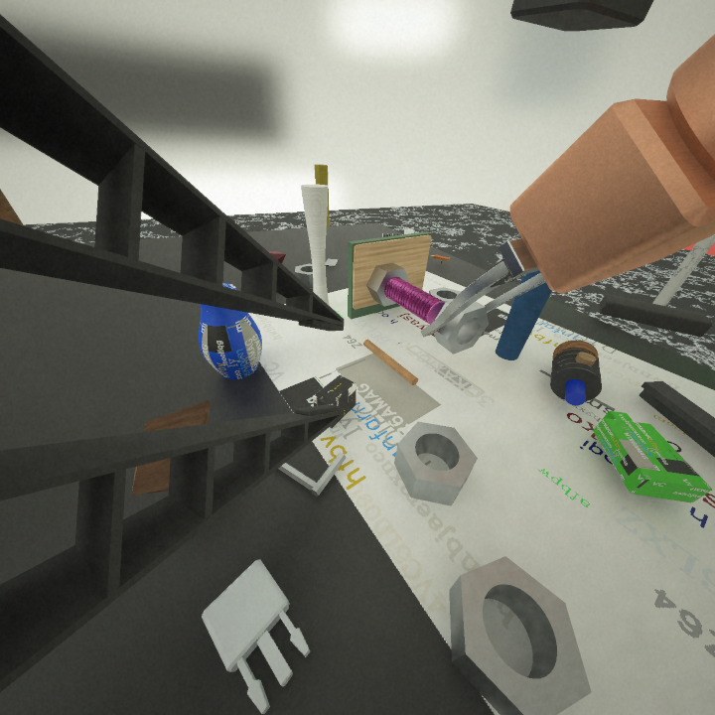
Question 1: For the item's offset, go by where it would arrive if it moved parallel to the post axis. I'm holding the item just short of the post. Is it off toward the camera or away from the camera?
It's off toward the camera.
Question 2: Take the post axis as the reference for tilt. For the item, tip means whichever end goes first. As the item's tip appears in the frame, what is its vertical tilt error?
Tip tilted up
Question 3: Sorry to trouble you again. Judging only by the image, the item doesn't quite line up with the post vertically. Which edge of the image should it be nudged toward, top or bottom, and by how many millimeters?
Bottom, 1.4 mm
